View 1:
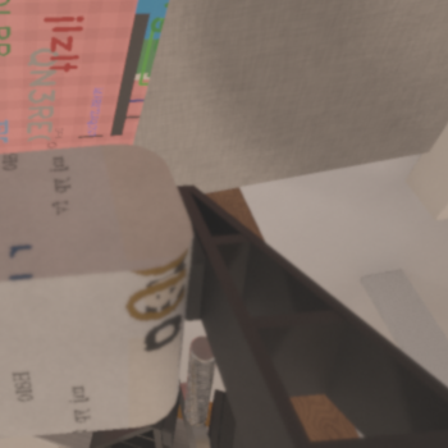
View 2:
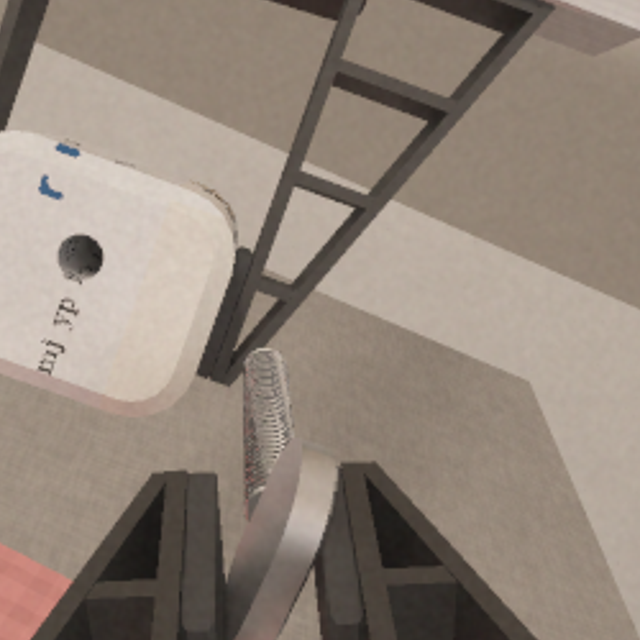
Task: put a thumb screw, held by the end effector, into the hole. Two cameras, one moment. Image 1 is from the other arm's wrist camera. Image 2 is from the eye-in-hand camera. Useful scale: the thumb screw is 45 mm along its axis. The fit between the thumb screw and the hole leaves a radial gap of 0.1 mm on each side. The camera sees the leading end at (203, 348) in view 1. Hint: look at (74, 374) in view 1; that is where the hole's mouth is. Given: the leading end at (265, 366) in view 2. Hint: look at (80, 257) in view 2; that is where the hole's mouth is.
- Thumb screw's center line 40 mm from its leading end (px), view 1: (193, 427)
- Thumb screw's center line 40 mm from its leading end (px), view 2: (276, 562)
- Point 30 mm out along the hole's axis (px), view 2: (24, 288)
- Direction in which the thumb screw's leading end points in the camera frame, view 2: [0.01, -0.35, 0.94]
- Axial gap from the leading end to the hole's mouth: 1.7 mm
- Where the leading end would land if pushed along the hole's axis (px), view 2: (264, 363)
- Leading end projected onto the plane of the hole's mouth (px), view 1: (204, 341)

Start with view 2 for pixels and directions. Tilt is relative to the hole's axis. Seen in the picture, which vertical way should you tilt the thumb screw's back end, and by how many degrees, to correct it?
Up, 11°

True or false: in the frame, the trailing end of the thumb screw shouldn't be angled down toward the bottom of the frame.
True

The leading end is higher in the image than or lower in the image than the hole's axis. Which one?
Lower

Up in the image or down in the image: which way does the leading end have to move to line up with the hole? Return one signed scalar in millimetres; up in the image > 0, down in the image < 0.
12.2

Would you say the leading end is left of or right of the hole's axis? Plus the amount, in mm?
Right, 20.9 mm

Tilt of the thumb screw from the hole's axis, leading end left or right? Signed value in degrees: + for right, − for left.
0

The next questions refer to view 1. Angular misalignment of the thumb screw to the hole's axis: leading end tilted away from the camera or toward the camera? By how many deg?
Toward, 11°

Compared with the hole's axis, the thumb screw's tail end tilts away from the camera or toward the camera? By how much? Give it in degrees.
Away, 11°
